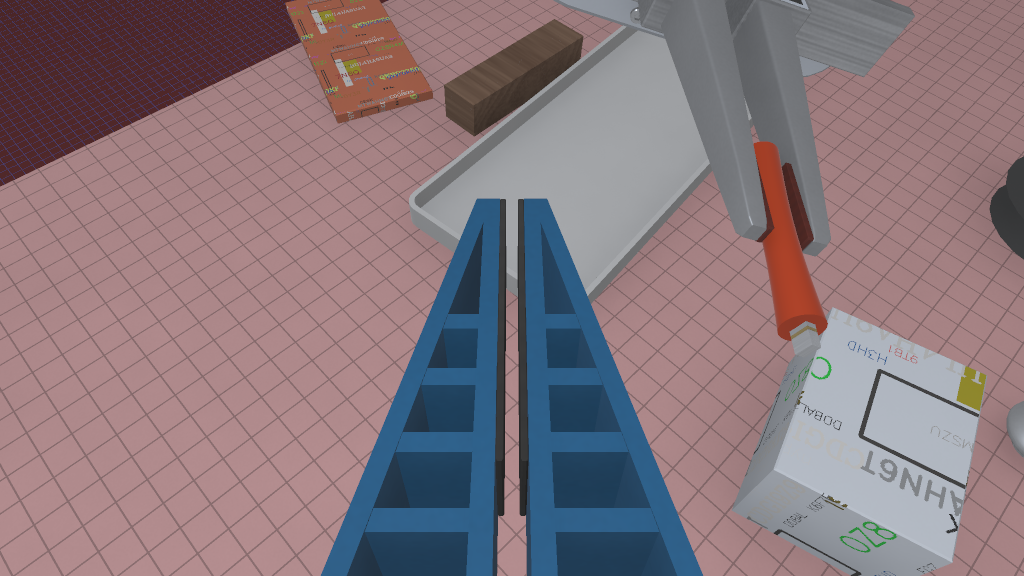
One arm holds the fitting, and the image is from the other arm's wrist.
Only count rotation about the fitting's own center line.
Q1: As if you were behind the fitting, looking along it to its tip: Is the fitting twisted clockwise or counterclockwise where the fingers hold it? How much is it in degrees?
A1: Counterclockwise, 9°
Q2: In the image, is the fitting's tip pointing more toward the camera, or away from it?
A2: Toward
